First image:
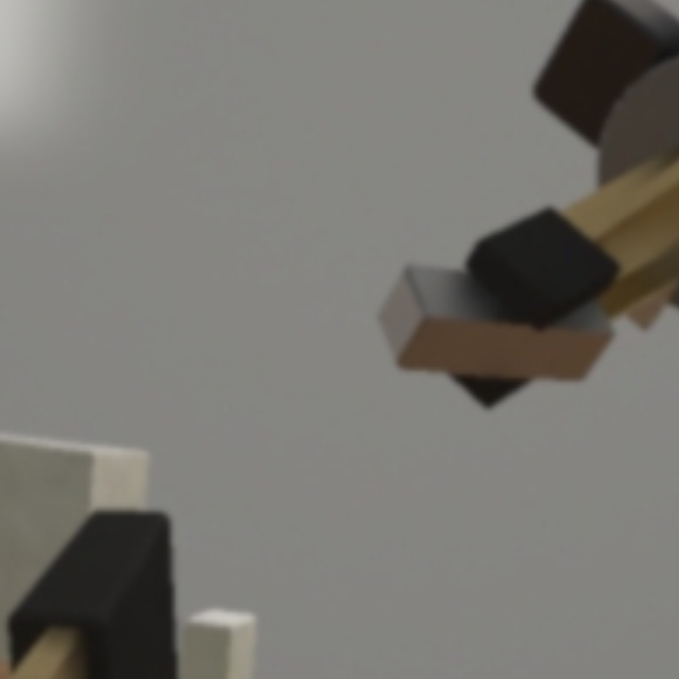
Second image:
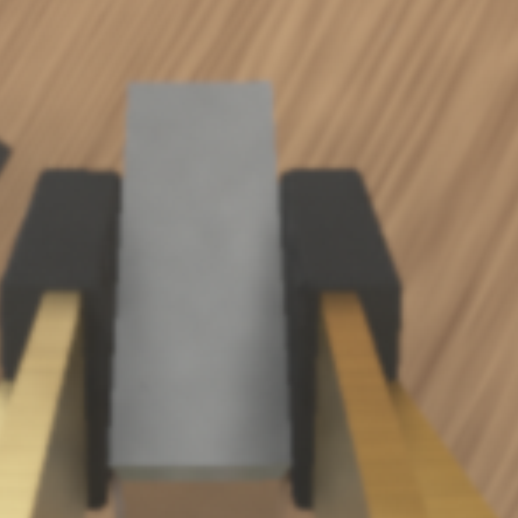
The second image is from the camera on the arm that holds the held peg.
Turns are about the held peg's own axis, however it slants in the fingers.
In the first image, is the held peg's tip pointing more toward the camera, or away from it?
Toward
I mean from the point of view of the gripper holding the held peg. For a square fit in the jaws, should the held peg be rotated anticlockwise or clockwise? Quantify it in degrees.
0°
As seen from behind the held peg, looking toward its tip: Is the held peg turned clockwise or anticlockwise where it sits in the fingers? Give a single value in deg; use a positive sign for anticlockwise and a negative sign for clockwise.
0
